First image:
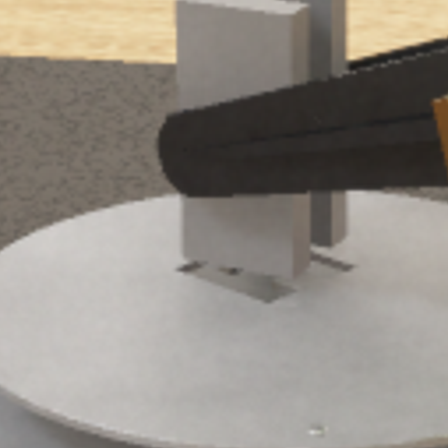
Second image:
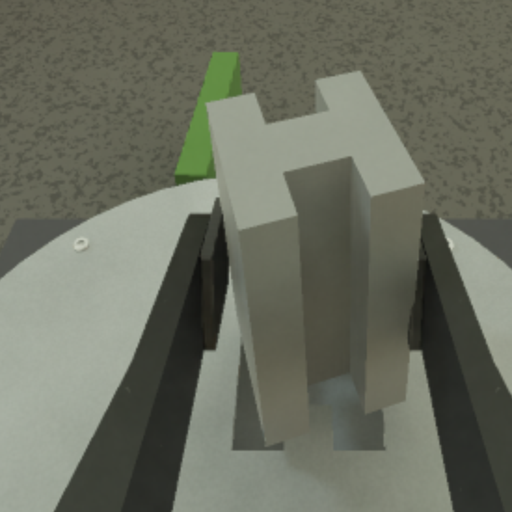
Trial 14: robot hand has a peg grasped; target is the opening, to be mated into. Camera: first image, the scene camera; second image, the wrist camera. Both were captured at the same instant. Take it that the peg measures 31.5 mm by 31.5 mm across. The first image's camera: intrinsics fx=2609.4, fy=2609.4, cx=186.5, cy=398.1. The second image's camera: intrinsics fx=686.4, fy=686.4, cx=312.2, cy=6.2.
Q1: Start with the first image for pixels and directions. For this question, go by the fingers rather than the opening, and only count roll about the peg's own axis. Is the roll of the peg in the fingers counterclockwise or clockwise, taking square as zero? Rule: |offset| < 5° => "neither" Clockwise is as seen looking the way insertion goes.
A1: Counterclockwise
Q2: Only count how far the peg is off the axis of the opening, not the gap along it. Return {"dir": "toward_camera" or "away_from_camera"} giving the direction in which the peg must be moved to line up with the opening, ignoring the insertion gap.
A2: {"dir": "toward_camera"}
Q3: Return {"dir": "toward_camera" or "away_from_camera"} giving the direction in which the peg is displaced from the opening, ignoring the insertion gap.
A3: {"dir": "away_from_camera"}
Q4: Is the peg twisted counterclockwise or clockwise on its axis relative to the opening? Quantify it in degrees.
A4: Counterclockwise, 17°
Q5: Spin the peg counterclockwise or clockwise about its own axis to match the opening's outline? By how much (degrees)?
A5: Clockwise, 17°
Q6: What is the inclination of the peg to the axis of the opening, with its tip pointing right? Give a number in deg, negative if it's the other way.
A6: +1
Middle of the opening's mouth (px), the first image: (265, 268)
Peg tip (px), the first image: (265, 247)
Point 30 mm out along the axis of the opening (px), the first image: (266, 157)
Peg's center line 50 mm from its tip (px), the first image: (263, 60)
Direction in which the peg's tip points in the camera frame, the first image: [0.03, 0.90, 0.44]
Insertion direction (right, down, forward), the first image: [0.01, 0.91, 0.42]
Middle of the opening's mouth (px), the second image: (308, 373)
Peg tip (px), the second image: (316, 355)
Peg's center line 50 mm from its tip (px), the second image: (310, 209)
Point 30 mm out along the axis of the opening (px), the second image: (308, 295)
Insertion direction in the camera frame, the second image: [0.00, 0.84, 0.54]
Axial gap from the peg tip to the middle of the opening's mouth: 5 mm
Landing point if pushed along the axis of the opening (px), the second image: (316, 366)
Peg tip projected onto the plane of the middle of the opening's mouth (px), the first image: (265, 264)
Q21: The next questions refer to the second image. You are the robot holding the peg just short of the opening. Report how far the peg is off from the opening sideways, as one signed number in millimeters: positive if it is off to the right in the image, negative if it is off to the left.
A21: +2 mm
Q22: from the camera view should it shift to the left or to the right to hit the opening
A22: to the left
